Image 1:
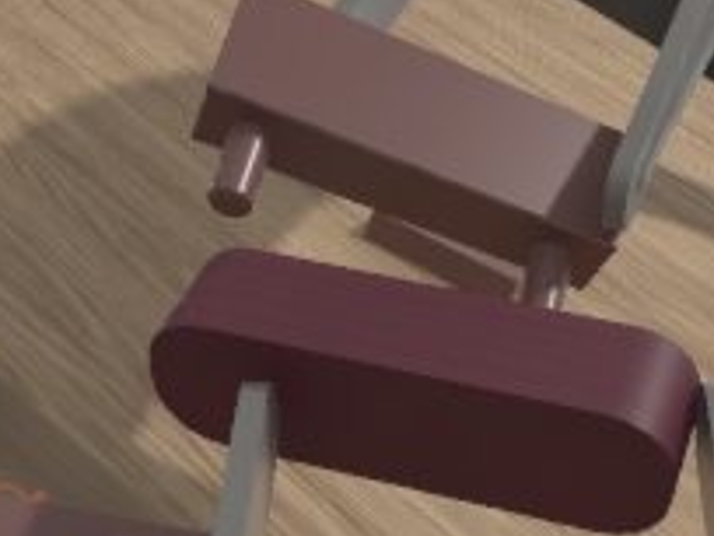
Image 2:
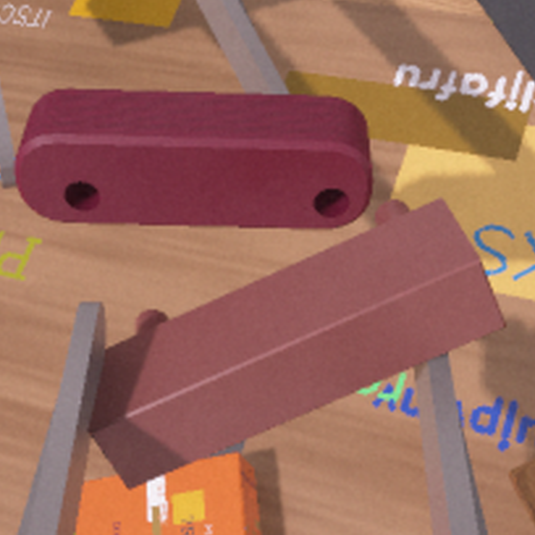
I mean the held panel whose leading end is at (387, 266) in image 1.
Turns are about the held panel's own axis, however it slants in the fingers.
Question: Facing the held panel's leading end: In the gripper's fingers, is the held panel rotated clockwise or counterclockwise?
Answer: Clockwise
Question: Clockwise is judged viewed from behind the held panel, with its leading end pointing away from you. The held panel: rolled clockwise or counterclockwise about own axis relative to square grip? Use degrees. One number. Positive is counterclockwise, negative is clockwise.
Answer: +25.6
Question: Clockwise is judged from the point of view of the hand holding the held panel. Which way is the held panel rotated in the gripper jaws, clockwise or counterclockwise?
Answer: Counterclockwise
